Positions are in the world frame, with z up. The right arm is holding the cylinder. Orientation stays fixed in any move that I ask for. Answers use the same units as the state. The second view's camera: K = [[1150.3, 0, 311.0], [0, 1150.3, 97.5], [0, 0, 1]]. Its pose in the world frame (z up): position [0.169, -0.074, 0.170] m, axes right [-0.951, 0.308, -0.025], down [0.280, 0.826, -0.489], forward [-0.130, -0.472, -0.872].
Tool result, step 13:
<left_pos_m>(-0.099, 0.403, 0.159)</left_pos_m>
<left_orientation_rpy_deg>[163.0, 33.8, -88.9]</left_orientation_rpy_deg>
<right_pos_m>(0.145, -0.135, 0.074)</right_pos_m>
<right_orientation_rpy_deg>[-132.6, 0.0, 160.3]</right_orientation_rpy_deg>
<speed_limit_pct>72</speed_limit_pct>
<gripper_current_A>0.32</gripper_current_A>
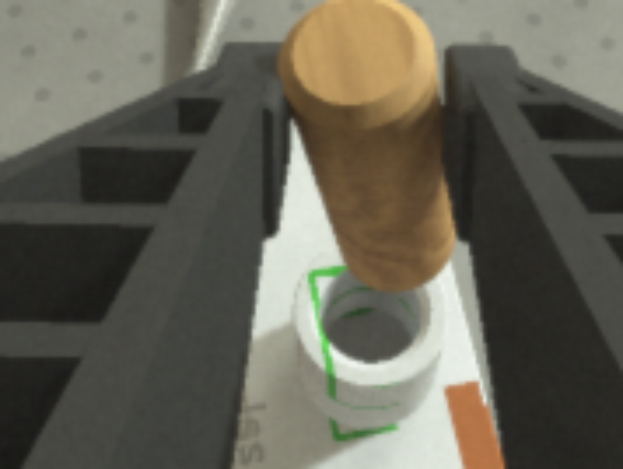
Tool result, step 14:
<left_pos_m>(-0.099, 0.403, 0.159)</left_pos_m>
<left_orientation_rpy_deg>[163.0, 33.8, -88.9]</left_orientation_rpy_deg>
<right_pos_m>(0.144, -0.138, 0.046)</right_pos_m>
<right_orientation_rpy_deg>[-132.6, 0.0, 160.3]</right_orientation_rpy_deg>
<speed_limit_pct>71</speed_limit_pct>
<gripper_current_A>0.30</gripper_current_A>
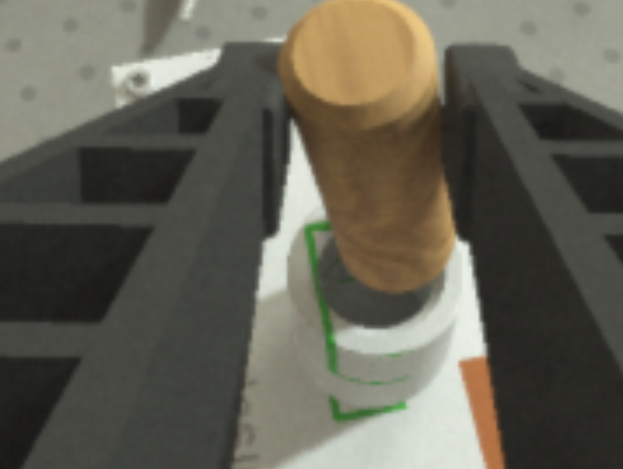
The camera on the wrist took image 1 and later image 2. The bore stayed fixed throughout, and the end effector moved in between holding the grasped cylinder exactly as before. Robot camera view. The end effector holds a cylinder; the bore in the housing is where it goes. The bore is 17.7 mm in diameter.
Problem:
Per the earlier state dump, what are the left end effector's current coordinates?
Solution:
(-0.099, 0.403, 0.159)

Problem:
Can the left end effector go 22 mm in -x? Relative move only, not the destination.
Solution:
(-0.022, 0.000, 0.000)
